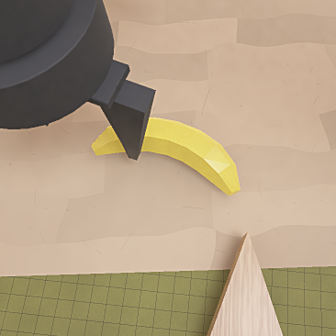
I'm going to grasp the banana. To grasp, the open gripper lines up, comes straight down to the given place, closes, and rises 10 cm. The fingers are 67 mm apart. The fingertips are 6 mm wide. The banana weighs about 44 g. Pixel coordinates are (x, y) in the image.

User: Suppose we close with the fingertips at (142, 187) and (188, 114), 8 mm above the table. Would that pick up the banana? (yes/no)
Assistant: yes
